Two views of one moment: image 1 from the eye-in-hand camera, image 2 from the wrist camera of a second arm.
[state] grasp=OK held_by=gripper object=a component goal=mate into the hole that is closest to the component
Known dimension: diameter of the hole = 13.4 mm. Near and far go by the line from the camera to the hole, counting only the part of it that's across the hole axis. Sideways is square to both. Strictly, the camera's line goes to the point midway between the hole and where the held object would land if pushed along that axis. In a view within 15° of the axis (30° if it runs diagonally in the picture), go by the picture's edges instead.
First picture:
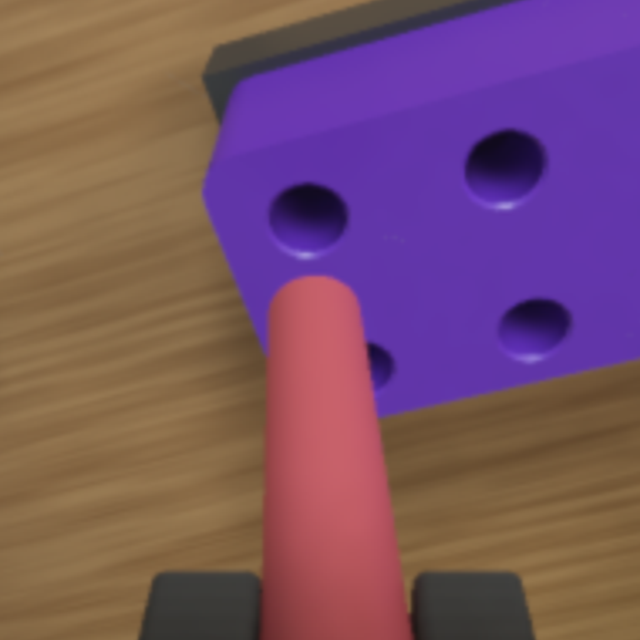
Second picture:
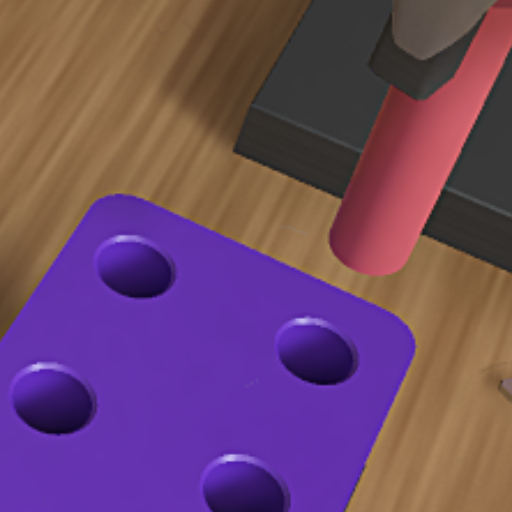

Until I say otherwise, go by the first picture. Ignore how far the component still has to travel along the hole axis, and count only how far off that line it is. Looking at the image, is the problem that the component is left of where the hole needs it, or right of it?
It's right of it.
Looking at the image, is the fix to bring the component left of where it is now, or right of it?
The fix is to bring it left.
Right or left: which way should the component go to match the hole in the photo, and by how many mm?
Left, 1.1 mm
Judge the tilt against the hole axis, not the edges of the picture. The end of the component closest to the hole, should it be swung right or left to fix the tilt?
It should be swung right.
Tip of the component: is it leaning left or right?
Left.
